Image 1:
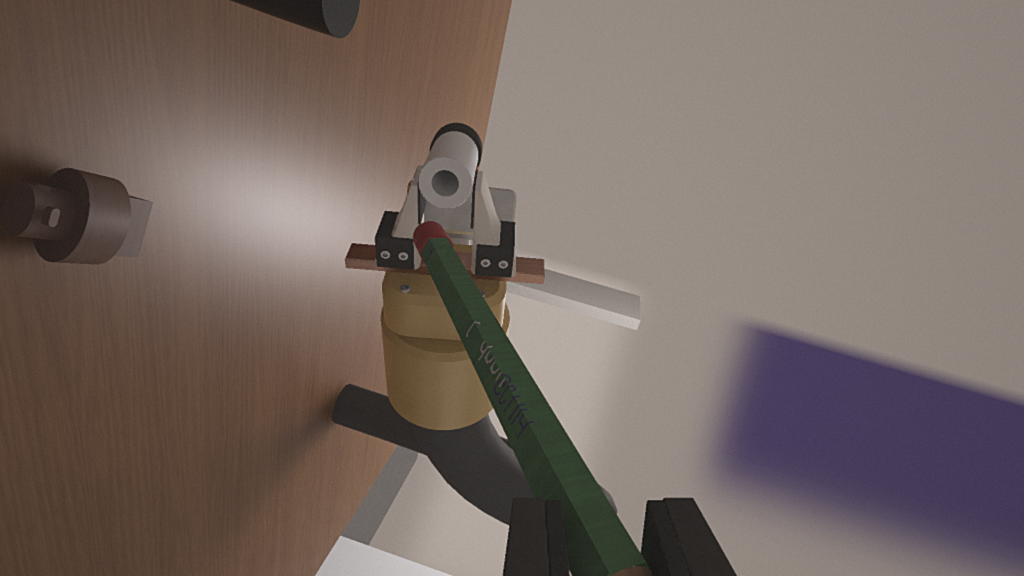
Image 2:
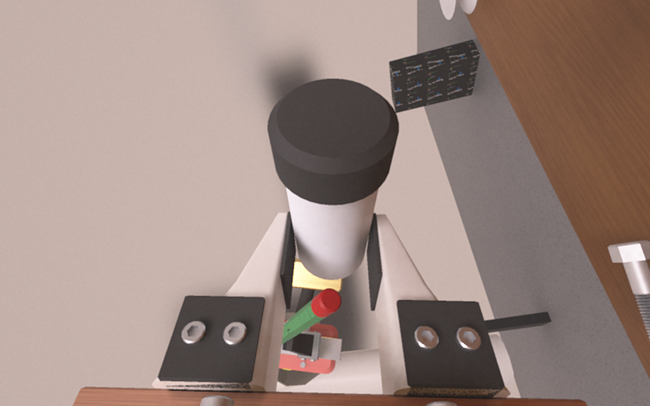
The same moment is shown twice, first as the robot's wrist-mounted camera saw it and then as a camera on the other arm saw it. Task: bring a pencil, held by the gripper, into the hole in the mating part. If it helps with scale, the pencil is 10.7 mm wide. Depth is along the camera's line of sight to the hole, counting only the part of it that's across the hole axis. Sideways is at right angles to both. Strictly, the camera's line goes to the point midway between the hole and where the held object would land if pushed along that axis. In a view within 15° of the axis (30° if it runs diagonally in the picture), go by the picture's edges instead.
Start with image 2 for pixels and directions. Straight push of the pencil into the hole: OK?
No. Tilt the pencil's tail end 19° to the right and 3° nearer to the camera, pivoting on its leading end. Shift the pencil 1.9 mm further from the camera. Then slide it straight in.
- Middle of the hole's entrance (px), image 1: (445, 183)
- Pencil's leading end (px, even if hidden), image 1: (428, 235)
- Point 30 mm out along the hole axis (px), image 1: (436, 210)
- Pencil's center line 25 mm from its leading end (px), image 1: (445, 266)
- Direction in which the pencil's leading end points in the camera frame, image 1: [-0.32, -0.44, 0.84]
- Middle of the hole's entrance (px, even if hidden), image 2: (331, 248)
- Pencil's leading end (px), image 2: (331, 299)
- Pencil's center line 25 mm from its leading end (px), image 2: (314, 311)
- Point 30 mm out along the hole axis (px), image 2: (330, 280)
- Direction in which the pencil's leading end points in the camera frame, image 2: [0.31, -0.47, -0.83]
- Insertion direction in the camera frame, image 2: [-0.01, -0.54, -0.84]
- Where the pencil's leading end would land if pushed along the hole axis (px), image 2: (331, 253)
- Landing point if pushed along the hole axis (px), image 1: (444, 188)
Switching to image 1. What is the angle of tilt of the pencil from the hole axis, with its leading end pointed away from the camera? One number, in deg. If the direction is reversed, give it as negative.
8
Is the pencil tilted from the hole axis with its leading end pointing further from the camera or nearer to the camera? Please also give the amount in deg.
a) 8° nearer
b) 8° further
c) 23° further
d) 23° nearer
b
